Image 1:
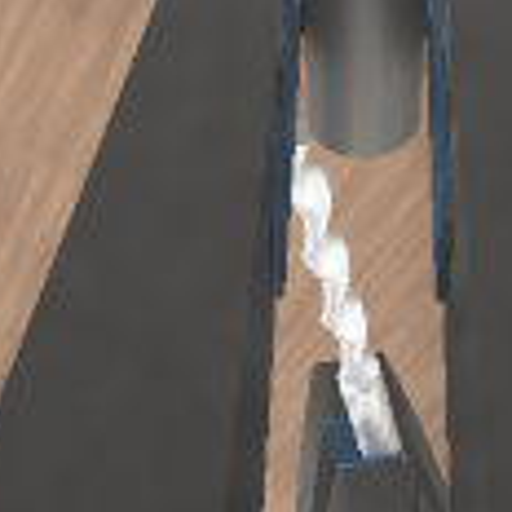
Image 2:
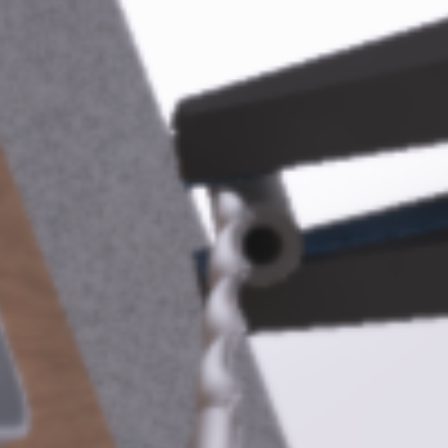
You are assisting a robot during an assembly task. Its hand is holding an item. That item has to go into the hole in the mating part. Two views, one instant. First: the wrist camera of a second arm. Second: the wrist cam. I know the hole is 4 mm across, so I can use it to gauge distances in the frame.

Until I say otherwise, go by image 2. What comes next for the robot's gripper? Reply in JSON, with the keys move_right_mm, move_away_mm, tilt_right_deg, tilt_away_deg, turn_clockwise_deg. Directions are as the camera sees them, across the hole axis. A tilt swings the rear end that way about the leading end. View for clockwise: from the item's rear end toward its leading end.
{"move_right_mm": 1.4, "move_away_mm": 5.5, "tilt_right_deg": 8, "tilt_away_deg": -8, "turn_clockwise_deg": 0}
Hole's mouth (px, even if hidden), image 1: (362, 119)
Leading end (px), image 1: (288, 132)
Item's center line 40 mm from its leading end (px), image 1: (367, 400)
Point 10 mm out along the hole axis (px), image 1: (361, 216)
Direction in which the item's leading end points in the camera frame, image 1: [-0.15, -0.70, -0.70]
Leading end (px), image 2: (234, 206)
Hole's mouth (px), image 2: (260, 247)
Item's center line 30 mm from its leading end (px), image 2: (219, 388)
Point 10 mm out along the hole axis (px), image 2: (269, 283)
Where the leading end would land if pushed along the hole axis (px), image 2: (232, 195)
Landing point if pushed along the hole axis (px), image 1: (288, 100)
